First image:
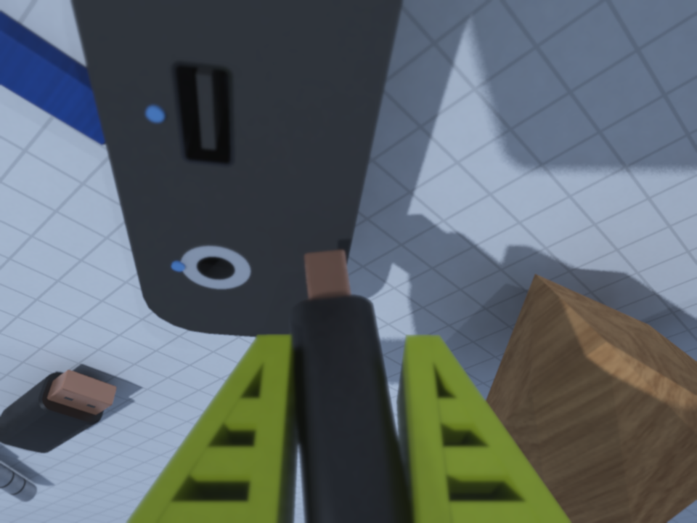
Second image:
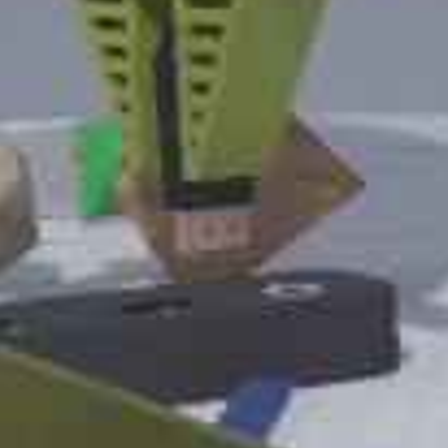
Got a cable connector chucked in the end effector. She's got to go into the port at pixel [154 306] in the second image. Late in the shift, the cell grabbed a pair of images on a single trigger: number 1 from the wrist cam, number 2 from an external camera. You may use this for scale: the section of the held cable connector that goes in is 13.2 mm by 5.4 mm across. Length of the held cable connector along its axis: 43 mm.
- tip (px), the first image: (325, 279)
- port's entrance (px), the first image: (205, 118)
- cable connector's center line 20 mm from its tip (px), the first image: (342, 413)
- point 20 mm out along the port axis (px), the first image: (172, 249)
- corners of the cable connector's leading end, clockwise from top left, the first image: (304, 252), (344, 248), (344, 303), (309, 307)
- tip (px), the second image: (213, 250)
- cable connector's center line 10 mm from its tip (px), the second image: (209, 197)
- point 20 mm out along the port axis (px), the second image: (151, 195)
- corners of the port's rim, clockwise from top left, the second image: (111, 308), (180, 300), (195, 304), (126, 313)
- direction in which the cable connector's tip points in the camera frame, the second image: [0.08, 1.00, -0.01]
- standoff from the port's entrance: 6.1 mm
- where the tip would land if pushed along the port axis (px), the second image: (214, 282)
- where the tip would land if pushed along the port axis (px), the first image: (326, 246)
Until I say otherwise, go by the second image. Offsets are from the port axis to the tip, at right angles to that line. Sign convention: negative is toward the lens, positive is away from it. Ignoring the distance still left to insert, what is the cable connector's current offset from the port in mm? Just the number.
24.5
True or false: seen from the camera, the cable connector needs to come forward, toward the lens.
True
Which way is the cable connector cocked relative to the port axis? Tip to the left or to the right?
right
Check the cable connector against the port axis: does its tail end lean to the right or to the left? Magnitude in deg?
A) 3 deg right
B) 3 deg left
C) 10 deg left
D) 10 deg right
B
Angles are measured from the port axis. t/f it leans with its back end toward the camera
false
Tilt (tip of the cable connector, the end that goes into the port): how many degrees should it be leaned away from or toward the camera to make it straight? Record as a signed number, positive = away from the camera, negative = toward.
7°
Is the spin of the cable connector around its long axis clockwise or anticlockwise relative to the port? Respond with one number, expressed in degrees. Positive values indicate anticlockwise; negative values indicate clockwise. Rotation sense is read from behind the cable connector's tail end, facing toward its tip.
8
